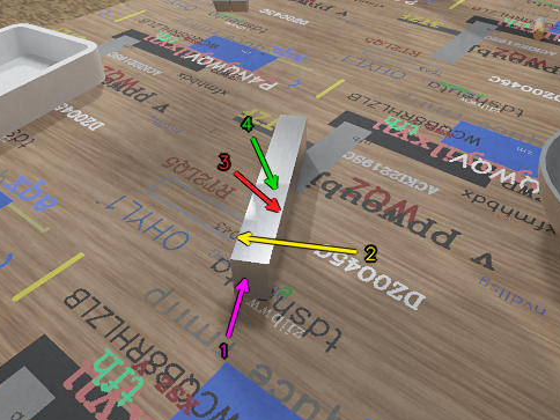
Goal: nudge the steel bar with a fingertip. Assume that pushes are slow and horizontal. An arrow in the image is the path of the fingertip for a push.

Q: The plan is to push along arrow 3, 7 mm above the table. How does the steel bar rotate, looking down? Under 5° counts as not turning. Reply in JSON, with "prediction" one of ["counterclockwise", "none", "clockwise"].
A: {"prediction": "none"}
